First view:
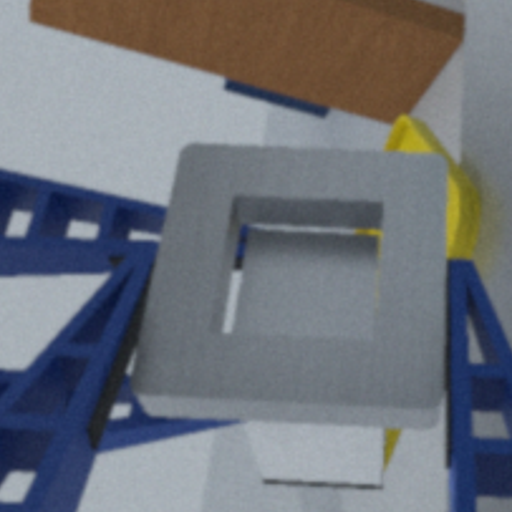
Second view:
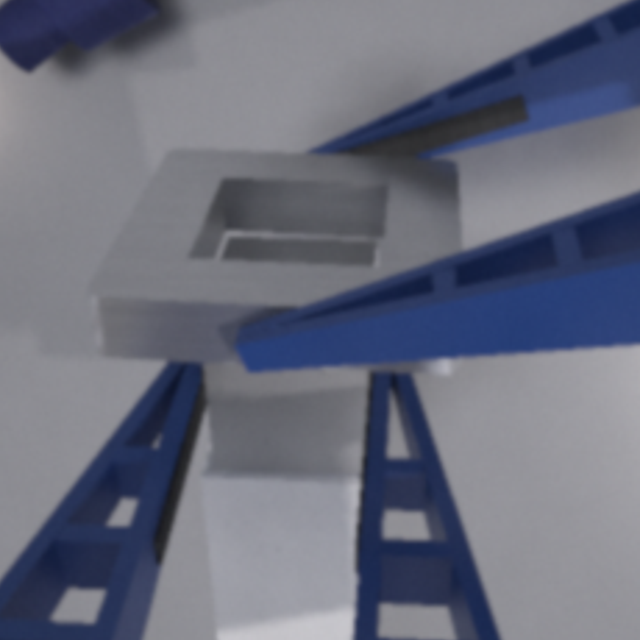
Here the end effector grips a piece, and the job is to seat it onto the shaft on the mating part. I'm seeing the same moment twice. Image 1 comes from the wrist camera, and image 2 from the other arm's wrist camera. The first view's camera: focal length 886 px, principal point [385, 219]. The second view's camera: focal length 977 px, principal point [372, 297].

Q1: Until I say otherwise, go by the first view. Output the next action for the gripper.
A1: It's lined up and straight, so slide it straight on.

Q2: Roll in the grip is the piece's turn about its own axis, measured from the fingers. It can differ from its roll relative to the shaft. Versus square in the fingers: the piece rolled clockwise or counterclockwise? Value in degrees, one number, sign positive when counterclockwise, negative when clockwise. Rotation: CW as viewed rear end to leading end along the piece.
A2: 0

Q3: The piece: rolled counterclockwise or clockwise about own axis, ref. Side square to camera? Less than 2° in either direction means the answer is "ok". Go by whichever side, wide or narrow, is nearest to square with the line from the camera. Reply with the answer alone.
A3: clockwise
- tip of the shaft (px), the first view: [307, 289]
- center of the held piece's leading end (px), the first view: [304, 290]
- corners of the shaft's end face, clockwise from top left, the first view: [248, 228], [380, 234], [372, 355], [229, 348]
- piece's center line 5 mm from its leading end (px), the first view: [302, 276]
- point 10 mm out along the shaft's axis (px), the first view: [303, 258]
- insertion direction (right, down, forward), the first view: [0.00, 0.55, 0.84]
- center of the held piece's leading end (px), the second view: [296, 274]
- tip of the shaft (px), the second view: [293, 275]
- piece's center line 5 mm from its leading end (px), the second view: [296, 244]
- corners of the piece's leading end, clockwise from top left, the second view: [174, 198], [453, 210], [461, 376], [91, 358]
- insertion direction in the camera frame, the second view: [-0.01, 0.85, 0.52]
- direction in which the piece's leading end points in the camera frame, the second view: [-0.02, 0.85, 0.52]
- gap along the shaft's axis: 0 mm
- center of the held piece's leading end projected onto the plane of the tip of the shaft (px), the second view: [297, 277]
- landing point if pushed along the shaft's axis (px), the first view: [305, 291]
